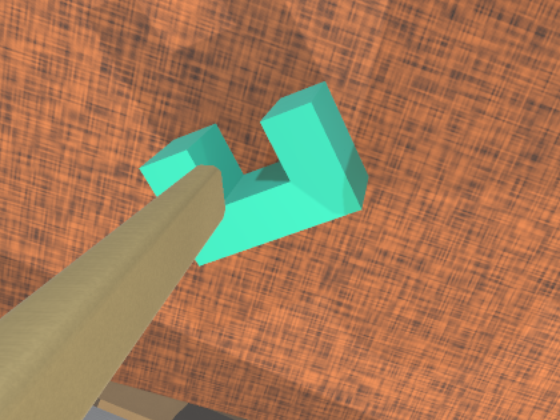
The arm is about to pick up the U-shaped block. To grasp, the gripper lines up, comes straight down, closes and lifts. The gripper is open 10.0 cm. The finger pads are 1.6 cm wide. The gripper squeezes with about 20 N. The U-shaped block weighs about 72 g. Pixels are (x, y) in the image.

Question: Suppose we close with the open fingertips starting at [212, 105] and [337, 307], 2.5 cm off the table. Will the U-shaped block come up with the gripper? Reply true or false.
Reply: true
